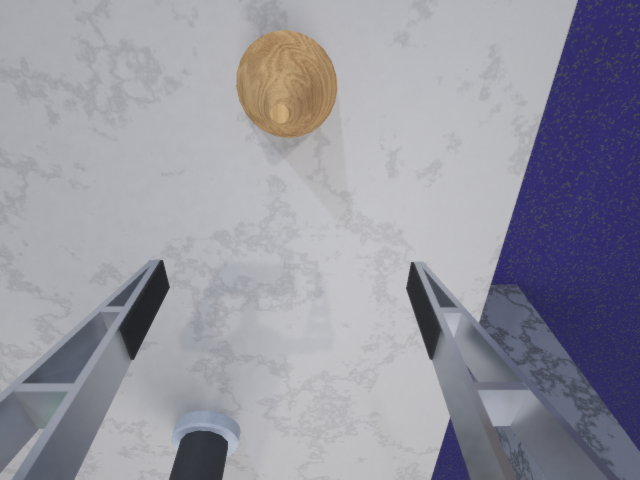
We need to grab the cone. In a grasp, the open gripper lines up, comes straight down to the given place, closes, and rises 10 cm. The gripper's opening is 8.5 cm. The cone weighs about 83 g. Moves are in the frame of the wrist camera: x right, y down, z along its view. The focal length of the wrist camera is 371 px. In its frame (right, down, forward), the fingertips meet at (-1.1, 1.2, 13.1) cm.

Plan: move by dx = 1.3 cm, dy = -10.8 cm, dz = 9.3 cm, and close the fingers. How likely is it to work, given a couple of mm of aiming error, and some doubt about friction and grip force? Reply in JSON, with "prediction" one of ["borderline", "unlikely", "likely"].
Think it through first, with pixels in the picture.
Open fingertips: (253, 80) and (393, 83)
Their height above the table: 5.8 cm
Way in: clear.
The fingers overlap it by 1.3 cm from their tips.
They only catch its edge, so the first finger pushes it aside.
Answer: {"prediction": "unlikely"}
